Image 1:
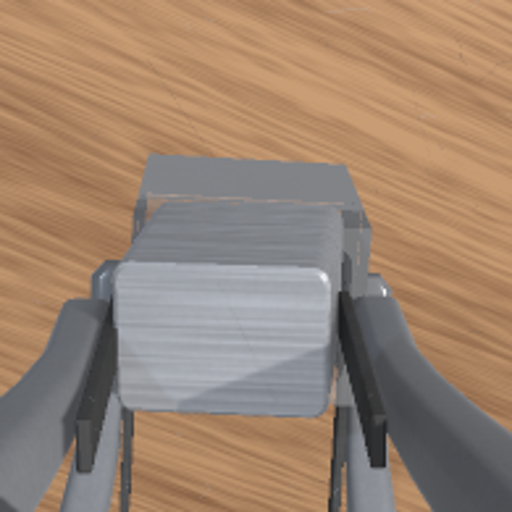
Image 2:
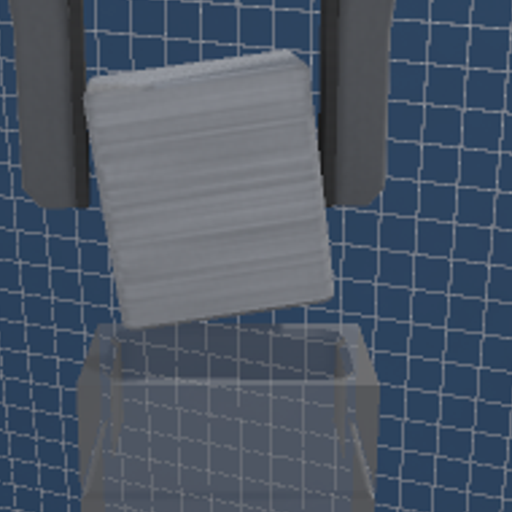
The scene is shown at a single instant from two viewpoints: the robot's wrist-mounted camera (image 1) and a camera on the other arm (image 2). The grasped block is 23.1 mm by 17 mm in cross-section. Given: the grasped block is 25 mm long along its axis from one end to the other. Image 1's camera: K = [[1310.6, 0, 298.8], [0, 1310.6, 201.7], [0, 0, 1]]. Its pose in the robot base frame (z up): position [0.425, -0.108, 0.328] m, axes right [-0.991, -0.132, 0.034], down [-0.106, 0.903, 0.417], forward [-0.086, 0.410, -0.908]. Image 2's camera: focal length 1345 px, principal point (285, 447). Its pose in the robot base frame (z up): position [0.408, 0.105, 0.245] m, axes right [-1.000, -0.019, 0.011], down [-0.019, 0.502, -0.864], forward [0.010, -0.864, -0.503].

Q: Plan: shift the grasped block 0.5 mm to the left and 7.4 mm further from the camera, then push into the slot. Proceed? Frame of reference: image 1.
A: No. Swing the grasped block's back end 8 degrees to the right, pivoting on its leading end. Turn it 4 degrees clockwise, as seen from its back end. Then make that move, and push it straight in.
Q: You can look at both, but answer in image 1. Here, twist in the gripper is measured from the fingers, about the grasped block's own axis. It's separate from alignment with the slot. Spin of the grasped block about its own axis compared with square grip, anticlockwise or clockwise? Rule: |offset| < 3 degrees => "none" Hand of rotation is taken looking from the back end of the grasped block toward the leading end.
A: none
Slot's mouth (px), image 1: (247, 313)
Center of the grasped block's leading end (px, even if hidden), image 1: (249, 268)
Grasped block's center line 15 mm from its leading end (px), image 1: (232, 310)
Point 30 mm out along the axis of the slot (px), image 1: (252, 407)
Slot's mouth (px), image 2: (228, 352)
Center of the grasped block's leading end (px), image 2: (226, 297)
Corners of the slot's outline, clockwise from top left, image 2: (121, 329), (335, 330), (349, 377), (107, 376)
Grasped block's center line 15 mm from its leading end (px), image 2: (206, 164)
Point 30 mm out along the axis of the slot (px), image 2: (228, 64)
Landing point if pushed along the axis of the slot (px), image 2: (226, 333)
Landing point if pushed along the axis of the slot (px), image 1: (248, 258)
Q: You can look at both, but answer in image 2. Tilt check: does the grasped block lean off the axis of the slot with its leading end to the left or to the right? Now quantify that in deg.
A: 8 degrees right
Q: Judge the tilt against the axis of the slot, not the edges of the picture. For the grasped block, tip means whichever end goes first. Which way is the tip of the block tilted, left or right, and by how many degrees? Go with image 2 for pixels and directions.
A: Right, 8 degrees
